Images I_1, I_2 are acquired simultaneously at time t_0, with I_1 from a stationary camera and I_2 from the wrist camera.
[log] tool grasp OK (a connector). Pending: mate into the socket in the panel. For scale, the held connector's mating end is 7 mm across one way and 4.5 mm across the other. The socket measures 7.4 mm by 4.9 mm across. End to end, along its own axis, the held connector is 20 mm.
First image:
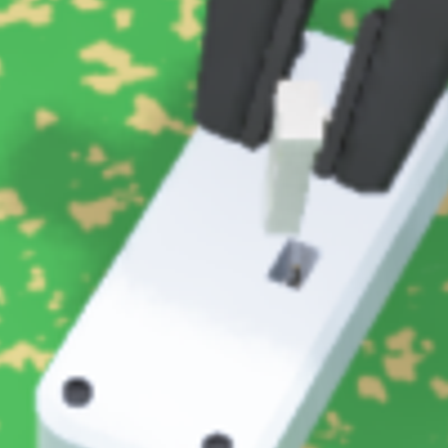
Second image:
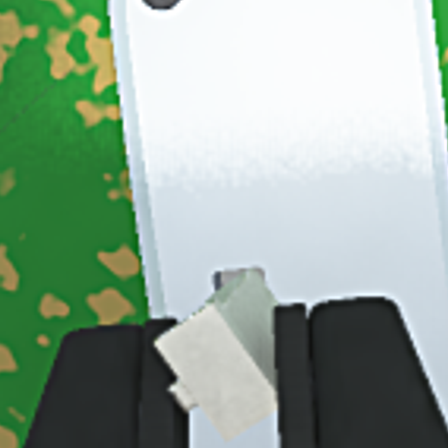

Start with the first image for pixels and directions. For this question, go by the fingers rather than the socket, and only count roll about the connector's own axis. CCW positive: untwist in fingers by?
-28°
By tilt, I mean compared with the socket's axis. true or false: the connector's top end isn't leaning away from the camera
true
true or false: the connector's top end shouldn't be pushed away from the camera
false
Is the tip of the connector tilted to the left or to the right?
The tip is tilted to the left.
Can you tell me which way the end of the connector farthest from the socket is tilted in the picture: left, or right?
Right
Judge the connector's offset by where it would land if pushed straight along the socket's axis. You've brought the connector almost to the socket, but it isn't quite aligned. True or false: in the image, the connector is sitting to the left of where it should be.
True
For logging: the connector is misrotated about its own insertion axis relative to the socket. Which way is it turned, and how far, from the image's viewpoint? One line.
counterclockwise 28 degrees
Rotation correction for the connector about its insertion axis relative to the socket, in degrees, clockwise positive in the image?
+28
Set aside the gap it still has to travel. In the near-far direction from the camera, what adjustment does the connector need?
Move it farther from the camera.
